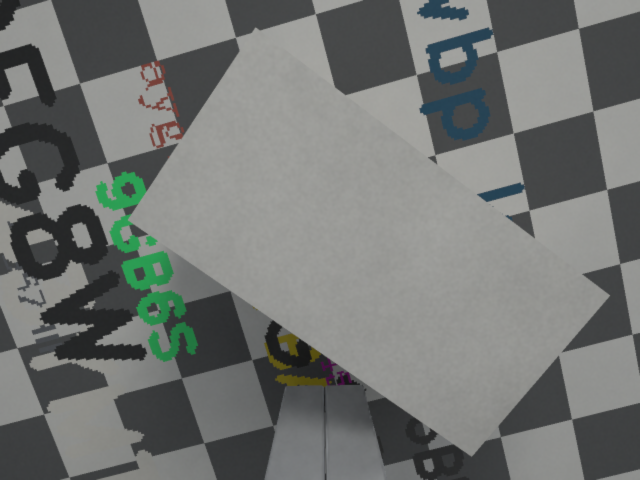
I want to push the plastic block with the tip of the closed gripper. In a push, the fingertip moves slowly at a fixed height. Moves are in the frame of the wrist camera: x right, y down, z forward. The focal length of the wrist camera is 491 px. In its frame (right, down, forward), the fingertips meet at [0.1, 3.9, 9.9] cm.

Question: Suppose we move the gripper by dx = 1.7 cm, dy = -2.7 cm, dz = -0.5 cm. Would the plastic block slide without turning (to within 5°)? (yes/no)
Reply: no

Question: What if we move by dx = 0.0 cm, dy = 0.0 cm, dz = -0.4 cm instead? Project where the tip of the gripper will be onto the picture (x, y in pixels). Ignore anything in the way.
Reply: [325, 438]

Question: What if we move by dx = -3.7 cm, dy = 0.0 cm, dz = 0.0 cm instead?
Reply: [143, 431]

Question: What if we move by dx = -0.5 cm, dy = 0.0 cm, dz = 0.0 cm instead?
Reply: [298, 431]
